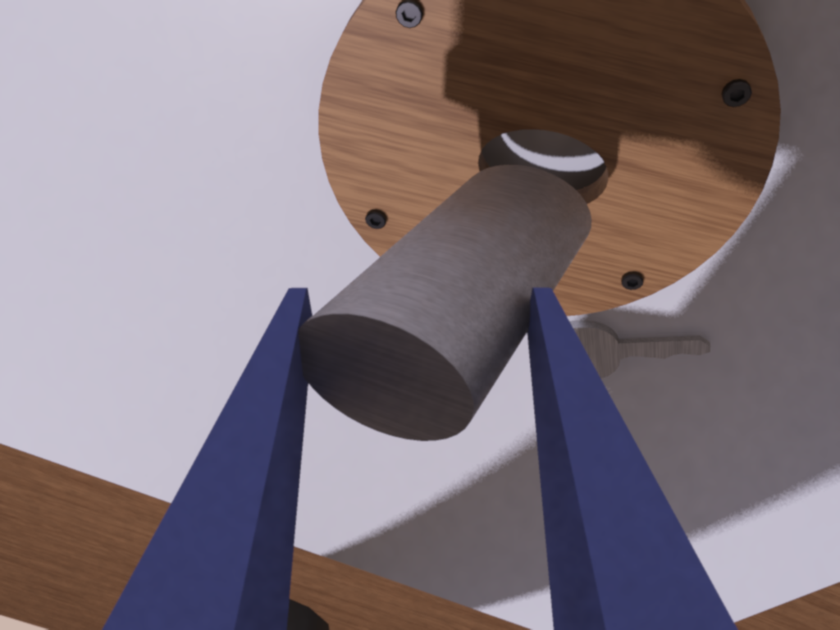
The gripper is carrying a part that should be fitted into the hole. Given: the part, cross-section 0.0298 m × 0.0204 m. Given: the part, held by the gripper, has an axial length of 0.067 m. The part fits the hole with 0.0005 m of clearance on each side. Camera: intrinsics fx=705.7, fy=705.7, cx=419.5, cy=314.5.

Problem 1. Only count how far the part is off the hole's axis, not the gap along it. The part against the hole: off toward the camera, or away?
toward the camera
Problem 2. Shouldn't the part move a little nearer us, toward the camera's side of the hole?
No
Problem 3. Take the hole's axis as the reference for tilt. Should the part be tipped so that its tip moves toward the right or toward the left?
Its tip should move toward the left.
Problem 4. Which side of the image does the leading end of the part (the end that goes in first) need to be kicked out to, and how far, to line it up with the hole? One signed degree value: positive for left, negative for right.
16°
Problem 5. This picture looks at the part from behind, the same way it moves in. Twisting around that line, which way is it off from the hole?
Counterclockwise.
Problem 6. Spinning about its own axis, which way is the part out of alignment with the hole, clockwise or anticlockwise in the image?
It's out anticlockwise.
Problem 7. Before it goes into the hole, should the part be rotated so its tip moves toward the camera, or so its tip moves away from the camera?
It should be rotated so its tip moves toward the camera.
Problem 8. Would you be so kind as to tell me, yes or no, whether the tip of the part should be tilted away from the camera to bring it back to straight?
No
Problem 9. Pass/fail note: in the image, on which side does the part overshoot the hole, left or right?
Left
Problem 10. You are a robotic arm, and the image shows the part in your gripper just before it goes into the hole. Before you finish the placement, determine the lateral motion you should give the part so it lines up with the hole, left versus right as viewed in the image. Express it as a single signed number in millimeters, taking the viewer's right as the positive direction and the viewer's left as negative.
+3 mm
